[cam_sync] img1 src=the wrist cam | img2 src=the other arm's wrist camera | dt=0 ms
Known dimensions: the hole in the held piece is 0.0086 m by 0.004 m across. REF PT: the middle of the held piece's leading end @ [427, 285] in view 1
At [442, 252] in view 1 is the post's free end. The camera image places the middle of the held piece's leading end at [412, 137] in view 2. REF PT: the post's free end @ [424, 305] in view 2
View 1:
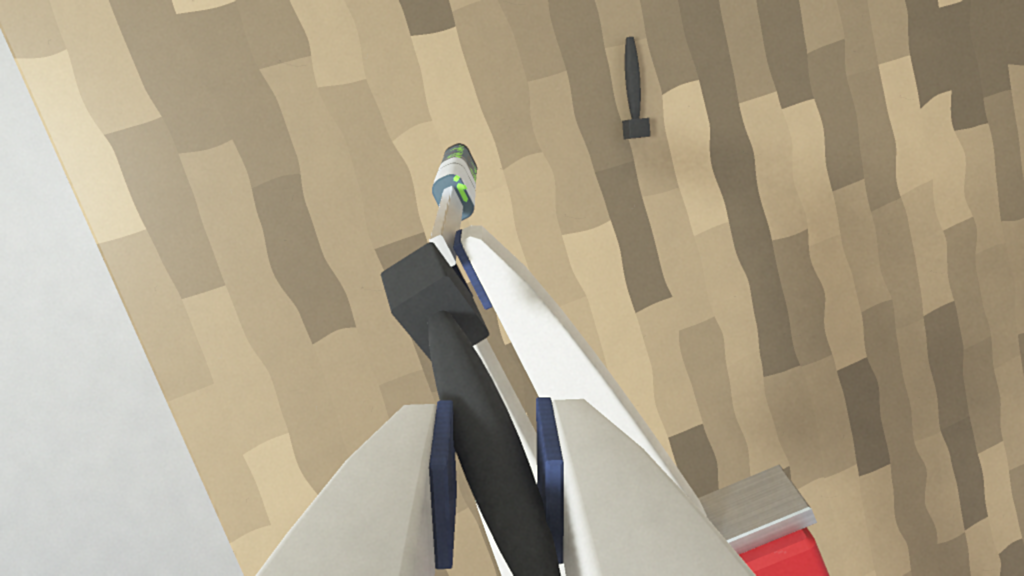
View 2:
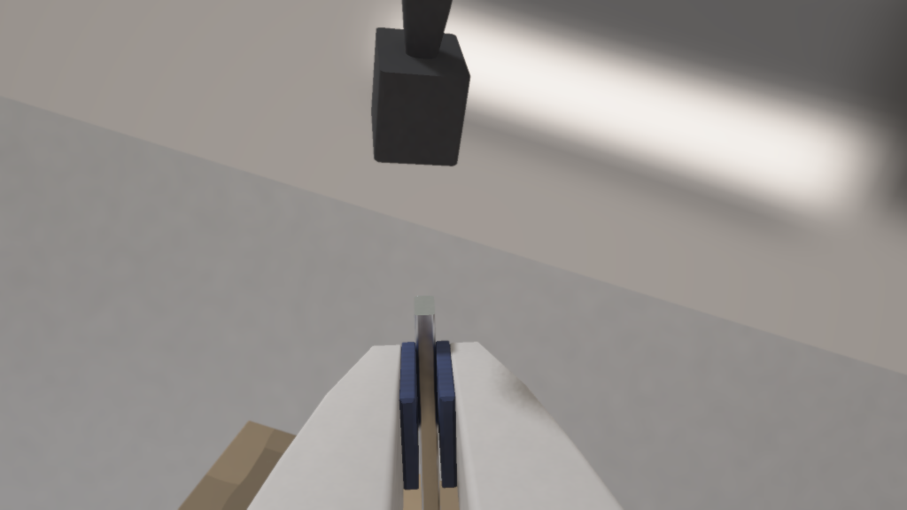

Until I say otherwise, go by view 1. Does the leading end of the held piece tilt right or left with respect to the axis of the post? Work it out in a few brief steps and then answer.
Leading end at [427, 285]
50 mm back along its center line: [494, 460]
If it were straight, that would be at [400, 399]
The difference has a component of 106.7 px right
At about 7.12 px/mm, that's 106.7 / 7.12 = 15.0 mm
Its back end leans asin(15.0 / 50) = 17° that way, so its leading end points left
Final answer: Left
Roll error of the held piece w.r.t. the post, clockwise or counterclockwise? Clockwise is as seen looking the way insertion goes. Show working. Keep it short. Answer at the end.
Across its leading end, its midline runs from [401, 302] to [453, 269]
Matched to the post, that would run from [400, 300] to [454, 271]
So it's rolled about 5° counterclockwise
Final answer: Counterclockwise
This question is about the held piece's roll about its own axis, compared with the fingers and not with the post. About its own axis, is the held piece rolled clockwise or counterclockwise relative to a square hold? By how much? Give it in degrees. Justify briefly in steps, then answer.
Across its leading end, its midline runs from [401, 302] to [453, 269]
Square in the fingers, that would run from [397, 290] to [457, 280]
So it's rolled about 27° counterclockwise
Final answer: Counterclockwise, 27 degrees
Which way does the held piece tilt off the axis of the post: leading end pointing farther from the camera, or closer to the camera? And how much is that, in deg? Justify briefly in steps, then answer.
Leading end at [427, 285]
50 mm back along its center line: [494, 460]
If it were straight, that would be at [400, 399]
The difference has a component of 53.0 px farther from the camera
At about 6.38 px/mm, that's 53.0 / 6.38 = 8.3 mm
Its back end leans asin(8.3 / 50) = 10° that way, so its leading end points closer to the camera
Final answer: Closer, 10 degrees
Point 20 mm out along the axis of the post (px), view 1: [437, 277]
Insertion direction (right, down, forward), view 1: [-0.04, -0.31, 0.95]
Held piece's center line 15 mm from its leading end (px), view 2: [421, 42]
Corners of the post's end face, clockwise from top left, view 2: [414, 296], [433, 295], [435, 314], [414, 315]
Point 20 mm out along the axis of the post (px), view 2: [420, 188]
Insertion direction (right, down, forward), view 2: [0.02, 0.94, 0.33]
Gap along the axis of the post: 27.9 mm
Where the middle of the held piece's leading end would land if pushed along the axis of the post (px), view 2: [418, 302]
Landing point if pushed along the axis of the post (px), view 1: [436, 249]
